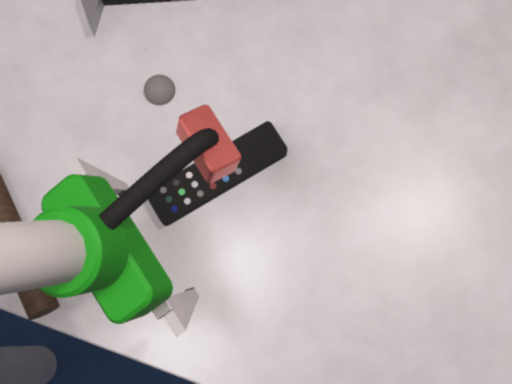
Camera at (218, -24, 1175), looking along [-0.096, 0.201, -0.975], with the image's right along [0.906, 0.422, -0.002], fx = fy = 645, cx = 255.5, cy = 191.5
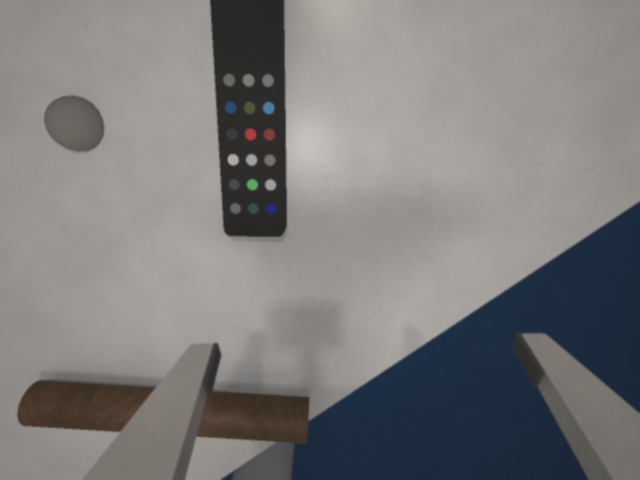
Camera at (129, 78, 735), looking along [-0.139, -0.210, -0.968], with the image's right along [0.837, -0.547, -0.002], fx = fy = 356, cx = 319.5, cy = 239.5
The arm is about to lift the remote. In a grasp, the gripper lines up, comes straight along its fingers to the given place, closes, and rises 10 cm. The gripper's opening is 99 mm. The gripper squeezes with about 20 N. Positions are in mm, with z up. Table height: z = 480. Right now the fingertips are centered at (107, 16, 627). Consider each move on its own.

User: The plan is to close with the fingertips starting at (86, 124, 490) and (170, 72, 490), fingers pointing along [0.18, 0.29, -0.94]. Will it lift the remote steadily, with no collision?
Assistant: No.

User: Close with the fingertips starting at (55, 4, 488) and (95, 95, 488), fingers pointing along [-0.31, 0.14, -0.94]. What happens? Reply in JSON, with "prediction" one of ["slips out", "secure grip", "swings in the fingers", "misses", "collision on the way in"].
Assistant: {"prediction": "collision on the way in"}

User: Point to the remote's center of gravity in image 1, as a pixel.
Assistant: (217, 173)

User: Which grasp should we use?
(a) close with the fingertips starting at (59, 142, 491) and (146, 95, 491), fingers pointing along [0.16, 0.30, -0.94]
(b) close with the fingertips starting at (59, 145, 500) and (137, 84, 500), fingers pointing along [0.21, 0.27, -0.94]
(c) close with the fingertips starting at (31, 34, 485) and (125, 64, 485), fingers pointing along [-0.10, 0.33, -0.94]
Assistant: (a)

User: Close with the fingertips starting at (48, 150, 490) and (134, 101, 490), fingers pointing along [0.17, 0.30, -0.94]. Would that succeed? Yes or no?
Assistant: Yes

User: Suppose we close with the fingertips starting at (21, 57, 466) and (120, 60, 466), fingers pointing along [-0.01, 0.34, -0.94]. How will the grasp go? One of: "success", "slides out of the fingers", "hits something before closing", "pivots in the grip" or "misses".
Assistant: hits something before closing

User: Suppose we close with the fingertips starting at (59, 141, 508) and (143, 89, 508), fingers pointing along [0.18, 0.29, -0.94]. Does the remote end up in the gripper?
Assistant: No

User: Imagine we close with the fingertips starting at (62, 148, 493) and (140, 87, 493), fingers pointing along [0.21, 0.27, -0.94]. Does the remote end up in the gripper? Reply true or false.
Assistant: true

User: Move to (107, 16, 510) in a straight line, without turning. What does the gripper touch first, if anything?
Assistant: Nothing

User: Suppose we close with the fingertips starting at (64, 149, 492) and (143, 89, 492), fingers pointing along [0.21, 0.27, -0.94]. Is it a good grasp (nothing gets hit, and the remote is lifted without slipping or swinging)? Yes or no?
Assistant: Yes
